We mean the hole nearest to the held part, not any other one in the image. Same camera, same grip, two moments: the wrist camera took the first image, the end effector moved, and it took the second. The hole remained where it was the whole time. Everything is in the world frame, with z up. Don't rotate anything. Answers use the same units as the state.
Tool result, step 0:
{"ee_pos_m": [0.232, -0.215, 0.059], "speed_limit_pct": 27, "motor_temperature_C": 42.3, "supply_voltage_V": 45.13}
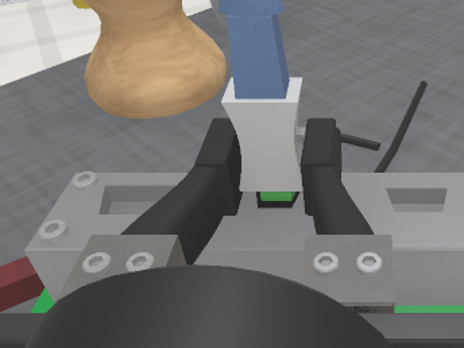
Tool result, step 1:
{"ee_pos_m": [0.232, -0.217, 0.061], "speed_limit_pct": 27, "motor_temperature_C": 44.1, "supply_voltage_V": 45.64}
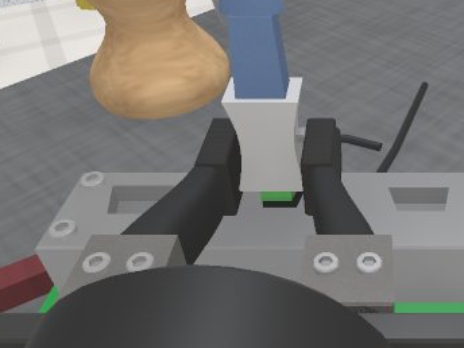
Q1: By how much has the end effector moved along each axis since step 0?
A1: [0.000, -0.002, 0.002]
